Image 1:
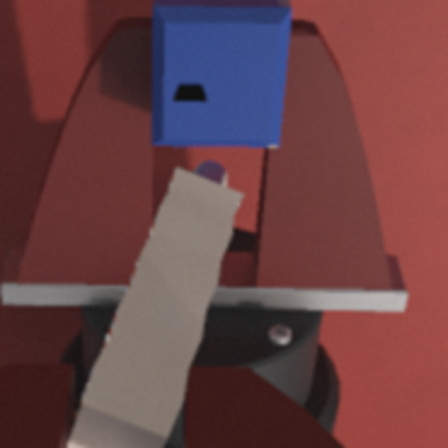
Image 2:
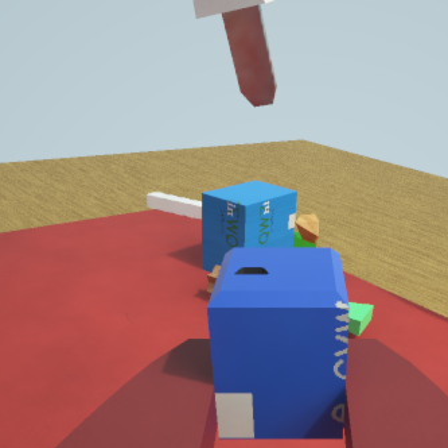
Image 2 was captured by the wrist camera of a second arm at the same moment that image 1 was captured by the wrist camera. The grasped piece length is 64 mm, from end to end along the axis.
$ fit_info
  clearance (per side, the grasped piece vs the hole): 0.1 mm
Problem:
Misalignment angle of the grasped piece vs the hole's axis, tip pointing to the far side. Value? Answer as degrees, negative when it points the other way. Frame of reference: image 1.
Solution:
-3

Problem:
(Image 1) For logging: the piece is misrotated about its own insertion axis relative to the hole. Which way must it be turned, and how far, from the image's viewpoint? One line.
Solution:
counterclockwise 18 degrees

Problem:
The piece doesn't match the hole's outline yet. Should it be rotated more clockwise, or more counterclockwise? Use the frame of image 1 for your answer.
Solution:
It should be rotated more counterclockwise.

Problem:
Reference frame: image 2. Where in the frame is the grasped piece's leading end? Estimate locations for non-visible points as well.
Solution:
(265, 104)

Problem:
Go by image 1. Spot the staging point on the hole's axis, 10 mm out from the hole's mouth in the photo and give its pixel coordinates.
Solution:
(191, 113)

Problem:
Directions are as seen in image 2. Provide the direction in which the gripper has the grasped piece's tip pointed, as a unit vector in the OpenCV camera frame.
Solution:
[0.20, 0.81, 0.55]

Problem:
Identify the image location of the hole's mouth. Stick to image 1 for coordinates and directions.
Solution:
(190, 92)

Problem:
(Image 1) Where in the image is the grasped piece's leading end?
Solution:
(213, 166)

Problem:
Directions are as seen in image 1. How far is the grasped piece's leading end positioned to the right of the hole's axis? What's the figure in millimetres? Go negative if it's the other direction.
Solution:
+3.2

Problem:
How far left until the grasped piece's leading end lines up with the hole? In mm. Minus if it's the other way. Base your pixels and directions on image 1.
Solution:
+3.2

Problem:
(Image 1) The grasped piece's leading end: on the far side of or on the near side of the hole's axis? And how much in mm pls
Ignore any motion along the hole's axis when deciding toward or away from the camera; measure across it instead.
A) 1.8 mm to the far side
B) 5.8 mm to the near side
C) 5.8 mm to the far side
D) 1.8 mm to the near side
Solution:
A

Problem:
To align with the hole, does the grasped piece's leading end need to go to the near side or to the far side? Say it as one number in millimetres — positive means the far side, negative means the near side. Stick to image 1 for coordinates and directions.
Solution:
-1.8

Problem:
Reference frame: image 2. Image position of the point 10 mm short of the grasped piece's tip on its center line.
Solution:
(249, 31)

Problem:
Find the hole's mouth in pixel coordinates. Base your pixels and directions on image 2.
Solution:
(252, 270)

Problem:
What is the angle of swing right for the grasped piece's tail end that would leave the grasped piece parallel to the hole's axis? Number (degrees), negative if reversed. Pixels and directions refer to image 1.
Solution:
+12

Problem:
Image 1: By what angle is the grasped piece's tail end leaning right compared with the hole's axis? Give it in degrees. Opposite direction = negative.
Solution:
-12

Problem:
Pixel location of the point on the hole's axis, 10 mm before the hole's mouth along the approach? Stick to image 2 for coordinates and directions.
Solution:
(249, 217)

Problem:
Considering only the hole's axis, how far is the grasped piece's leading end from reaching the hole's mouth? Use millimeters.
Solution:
28.2 mm

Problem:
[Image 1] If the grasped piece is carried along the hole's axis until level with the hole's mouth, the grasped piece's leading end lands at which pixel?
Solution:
(208, 100)

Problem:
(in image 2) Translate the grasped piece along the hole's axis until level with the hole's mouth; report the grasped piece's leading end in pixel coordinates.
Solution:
(270, 273)

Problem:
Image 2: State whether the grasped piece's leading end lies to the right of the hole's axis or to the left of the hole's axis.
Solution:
right

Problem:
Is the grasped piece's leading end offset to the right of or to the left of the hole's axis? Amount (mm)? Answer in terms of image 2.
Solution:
3.2 mm right
